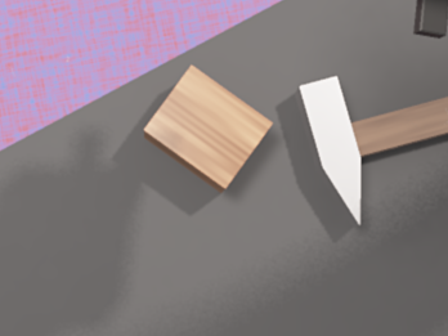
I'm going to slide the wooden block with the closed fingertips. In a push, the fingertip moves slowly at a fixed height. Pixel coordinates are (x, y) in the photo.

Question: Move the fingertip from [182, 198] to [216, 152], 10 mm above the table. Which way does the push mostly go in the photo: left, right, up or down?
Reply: up

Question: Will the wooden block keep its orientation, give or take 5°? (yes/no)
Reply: no
